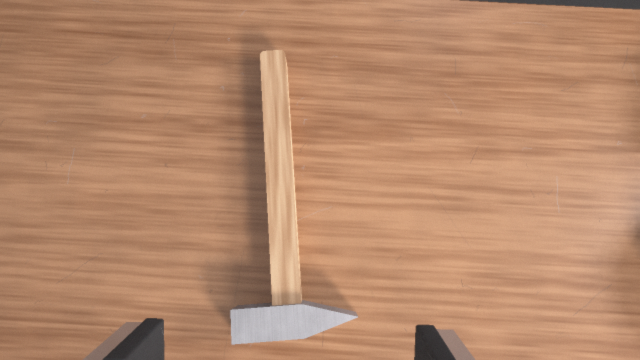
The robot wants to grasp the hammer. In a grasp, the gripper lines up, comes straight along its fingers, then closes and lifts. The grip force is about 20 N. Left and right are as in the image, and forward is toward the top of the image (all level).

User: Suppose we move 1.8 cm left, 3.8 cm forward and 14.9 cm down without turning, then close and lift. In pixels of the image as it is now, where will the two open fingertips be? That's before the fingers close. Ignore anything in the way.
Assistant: (225, 247) and (338, 250)

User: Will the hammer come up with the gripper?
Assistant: Yes.

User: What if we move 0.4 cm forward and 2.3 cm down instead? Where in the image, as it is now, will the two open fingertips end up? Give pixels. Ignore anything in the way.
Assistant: (188, 329) and (399, 334)

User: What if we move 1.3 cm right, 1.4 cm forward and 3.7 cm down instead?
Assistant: (229, 299) and (421, 304)

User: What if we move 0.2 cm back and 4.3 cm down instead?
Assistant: (202, 333) and (390, 338)

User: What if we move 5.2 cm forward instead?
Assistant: (175, 205) and (406, 210)
